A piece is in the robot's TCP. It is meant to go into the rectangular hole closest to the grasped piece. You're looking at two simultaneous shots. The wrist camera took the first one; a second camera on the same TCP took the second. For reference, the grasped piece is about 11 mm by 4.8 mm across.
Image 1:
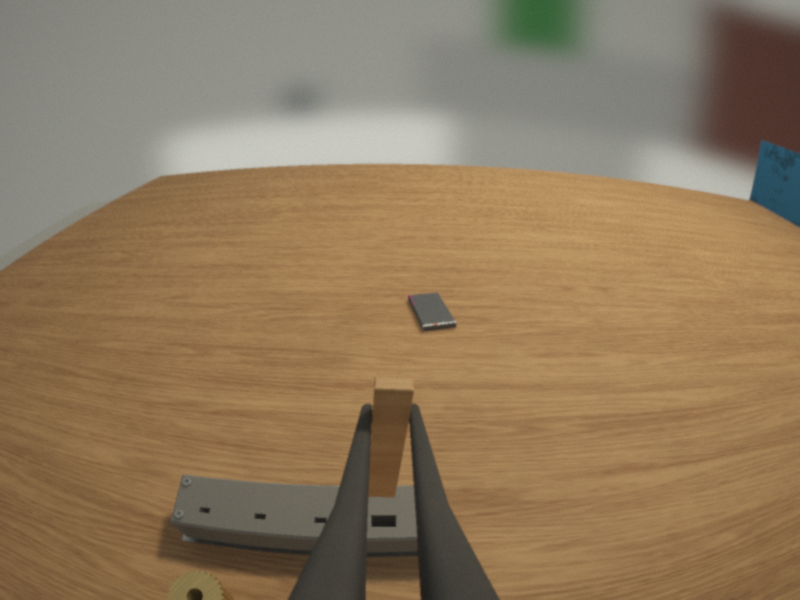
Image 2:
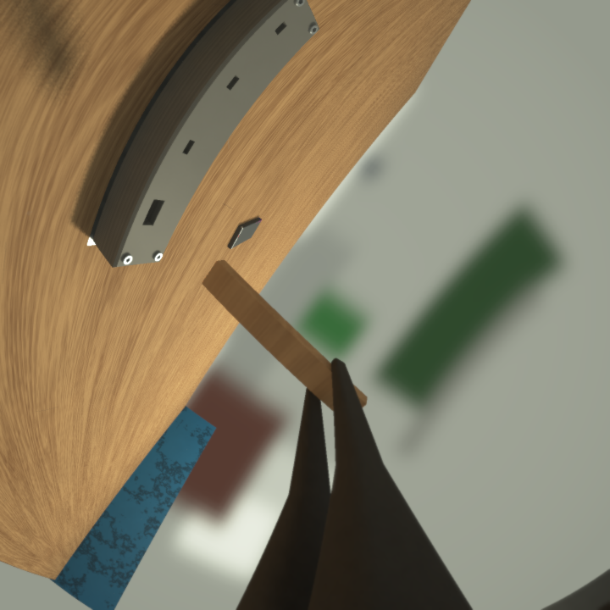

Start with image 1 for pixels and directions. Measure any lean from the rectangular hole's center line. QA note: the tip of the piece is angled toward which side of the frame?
Left
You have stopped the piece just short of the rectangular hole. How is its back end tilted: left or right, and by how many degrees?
Right, 4°
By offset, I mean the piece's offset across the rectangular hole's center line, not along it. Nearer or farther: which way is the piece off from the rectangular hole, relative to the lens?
Nearer
